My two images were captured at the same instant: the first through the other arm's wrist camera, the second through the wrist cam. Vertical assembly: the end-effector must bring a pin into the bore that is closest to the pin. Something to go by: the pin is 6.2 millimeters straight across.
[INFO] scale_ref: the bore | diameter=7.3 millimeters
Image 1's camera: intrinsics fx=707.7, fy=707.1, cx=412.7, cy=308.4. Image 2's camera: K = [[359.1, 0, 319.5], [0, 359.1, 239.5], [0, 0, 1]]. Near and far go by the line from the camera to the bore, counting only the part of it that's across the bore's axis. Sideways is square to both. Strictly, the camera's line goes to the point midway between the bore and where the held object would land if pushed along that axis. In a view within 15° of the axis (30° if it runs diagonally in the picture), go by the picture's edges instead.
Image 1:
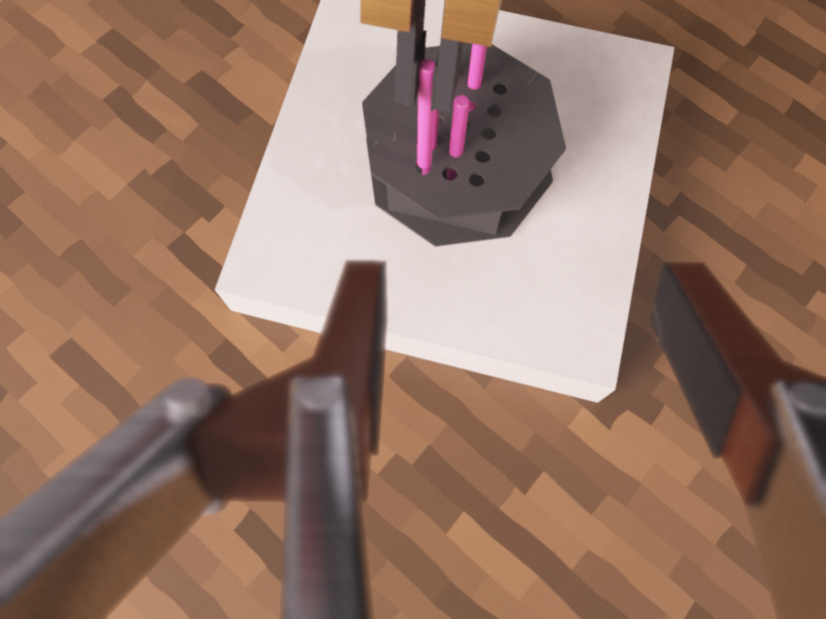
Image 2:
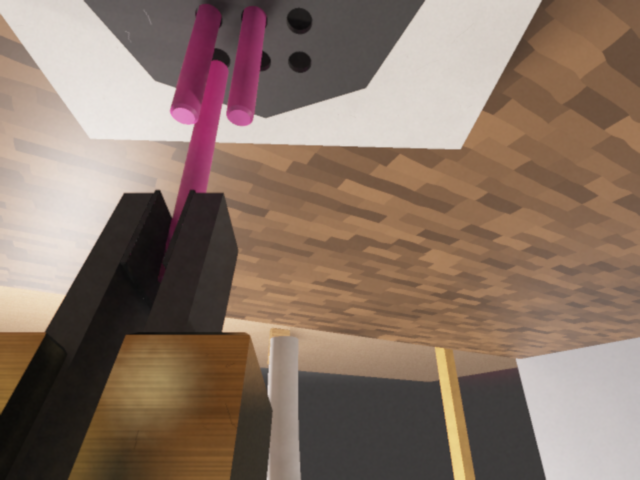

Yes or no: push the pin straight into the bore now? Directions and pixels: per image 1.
Yes. It's lined up and straight, so guide it straight in.
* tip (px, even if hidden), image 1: (424, 162)
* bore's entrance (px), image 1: (423, 167)
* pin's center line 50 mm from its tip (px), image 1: (426, 96)
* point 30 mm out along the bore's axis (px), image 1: (424, 130)
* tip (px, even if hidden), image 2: (218, 68)
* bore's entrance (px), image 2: (218, 59)
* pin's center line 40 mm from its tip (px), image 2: (196, 174)
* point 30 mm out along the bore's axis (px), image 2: (202, 131)
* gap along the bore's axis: 4.1 mm
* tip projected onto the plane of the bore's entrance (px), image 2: (220, 59)
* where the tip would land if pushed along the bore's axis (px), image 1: (424, 167)
